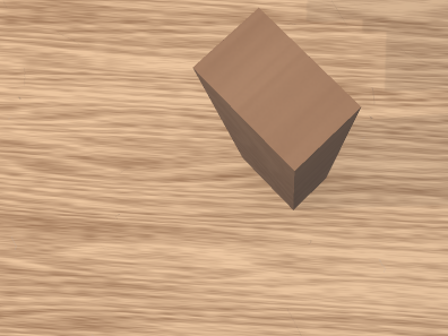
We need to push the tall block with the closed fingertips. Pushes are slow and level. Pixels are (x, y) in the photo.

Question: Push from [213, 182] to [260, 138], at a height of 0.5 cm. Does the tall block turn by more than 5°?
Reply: Yes.
